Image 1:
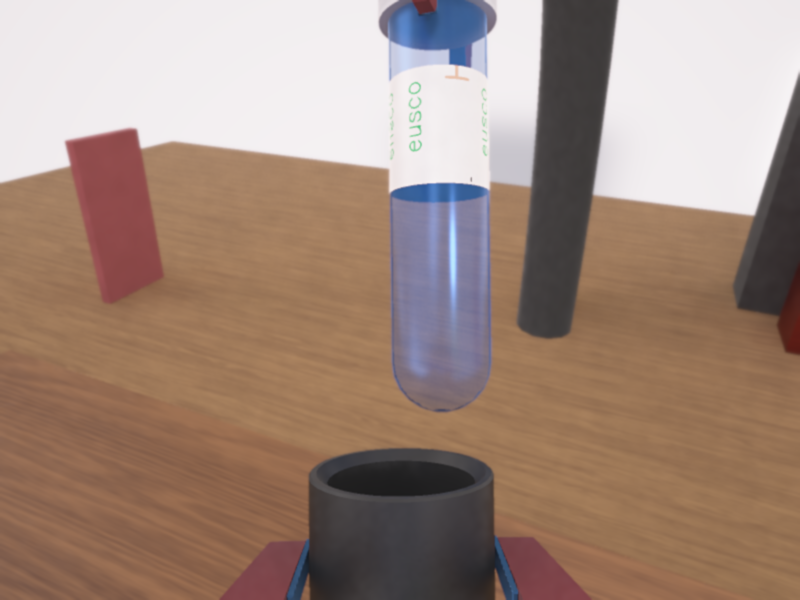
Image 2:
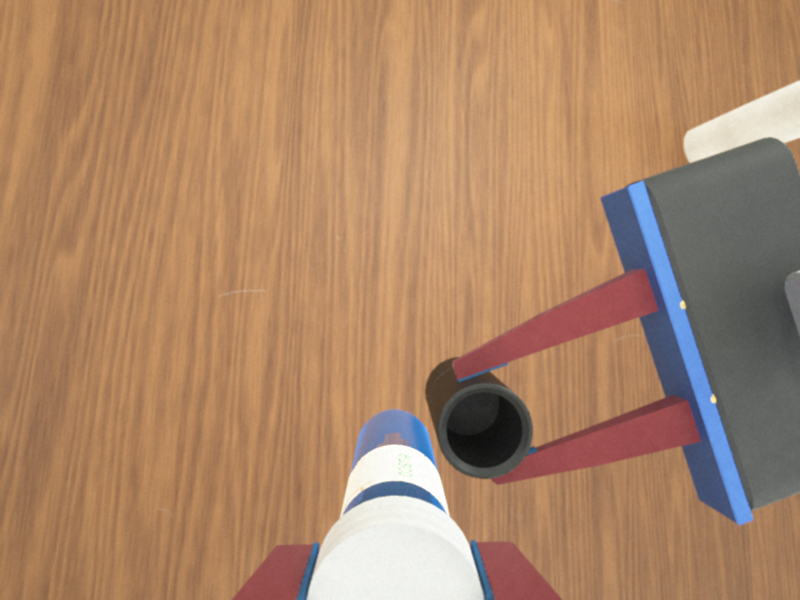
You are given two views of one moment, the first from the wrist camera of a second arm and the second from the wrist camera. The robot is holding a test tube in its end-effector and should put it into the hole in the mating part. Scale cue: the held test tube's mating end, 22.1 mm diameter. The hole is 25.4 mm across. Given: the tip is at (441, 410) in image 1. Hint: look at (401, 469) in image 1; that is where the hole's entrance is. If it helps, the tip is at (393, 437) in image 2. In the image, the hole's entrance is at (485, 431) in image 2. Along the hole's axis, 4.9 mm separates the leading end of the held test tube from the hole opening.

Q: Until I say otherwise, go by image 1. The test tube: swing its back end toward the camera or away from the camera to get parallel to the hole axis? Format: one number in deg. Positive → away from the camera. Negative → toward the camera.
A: 0
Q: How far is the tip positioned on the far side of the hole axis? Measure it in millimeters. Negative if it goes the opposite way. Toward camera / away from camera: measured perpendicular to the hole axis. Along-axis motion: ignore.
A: 28.9
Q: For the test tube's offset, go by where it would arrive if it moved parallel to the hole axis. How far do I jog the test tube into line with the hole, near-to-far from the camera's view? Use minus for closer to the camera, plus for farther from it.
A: -28.9 mm
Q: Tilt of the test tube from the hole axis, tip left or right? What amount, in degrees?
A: 0°
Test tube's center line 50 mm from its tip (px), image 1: (439, 186)
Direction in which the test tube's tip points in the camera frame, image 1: [0.01, 1.00, -0.02]
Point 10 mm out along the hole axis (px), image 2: (490, 439)
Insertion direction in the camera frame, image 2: [-0.01, -0.03, 1.00]
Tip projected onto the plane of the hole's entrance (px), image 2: (393, 433)
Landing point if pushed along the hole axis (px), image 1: (442, 433)
